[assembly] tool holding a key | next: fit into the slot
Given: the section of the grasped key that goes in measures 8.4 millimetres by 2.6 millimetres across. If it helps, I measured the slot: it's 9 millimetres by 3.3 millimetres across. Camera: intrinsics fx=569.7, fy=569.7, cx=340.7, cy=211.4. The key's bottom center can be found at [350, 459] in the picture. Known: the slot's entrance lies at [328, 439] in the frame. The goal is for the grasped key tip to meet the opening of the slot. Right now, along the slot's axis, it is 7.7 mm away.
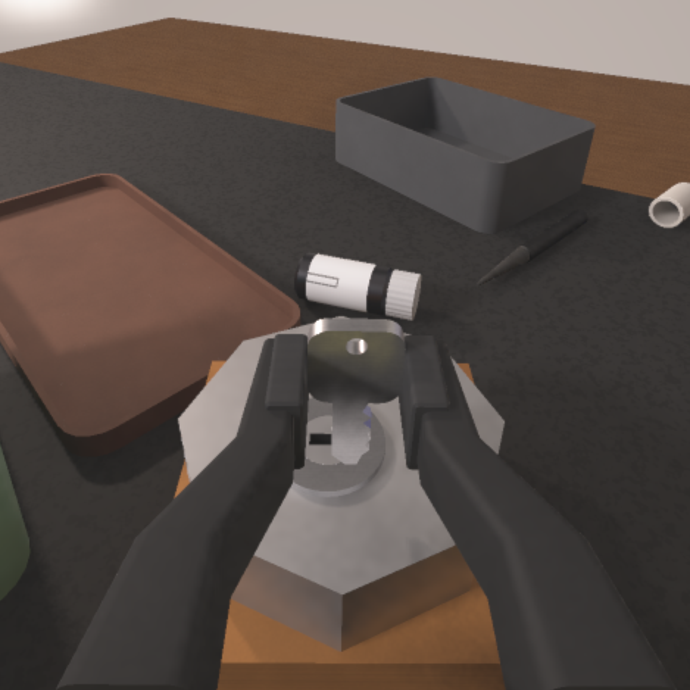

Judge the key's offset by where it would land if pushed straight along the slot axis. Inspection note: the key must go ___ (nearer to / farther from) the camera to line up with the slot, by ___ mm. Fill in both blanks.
Farther from, 12 mm

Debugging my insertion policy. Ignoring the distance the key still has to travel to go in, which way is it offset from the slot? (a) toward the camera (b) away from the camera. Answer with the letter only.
a
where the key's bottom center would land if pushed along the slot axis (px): [349, 482]
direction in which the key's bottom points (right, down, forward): [-0.03, 0.88, 0.48]

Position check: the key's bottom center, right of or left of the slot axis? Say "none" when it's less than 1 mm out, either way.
right

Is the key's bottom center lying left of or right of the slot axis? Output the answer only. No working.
right
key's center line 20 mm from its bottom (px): [353, 393]

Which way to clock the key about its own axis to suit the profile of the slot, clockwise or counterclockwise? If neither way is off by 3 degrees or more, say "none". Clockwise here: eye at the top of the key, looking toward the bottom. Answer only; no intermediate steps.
none
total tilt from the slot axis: 1 degree
